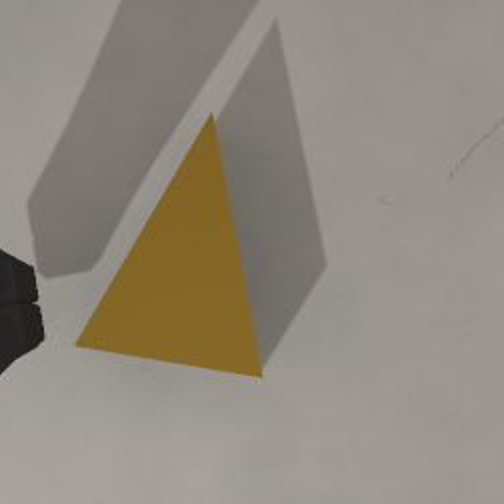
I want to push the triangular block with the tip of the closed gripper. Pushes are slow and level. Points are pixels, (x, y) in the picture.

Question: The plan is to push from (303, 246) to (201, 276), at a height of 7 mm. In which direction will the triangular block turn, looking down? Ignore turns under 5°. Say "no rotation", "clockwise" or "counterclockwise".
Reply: no rotation
